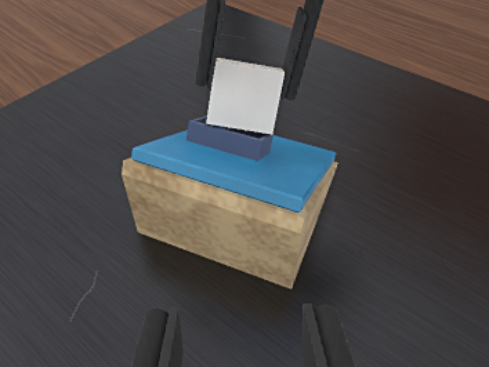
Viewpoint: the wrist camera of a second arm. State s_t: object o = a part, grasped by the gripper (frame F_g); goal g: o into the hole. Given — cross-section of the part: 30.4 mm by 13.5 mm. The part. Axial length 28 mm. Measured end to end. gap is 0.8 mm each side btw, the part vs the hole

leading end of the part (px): [239, 125]
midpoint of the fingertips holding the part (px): [245, 87]
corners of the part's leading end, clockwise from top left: [207, 117], [270, 127], [272, 134], [206, 123]
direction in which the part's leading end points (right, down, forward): [-0.17, 0.94, 0.30]
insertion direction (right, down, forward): [-0.19, 0.94, 0.30]
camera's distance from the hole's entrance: 20.5 cm
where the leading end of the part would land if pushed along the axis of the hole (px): [238, 129]
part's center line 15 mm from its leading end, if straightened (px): [245, 94]
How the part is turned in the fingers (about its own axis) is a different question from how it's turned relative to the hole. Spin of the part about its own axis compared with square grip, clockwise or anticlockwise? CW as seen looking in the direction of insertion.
clockwise
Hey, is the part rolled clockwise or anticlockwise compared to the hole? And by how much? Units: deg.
21 degrees anticlockwise
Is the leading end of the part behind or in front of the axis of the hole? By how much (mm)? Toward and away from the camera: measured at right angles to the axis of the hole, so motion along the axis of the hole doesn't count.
Hard to tell from this view: somewhere between 8.0 mm in front and 5.0 mm behind. A closer look or another angle would help.
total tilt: 1 degree
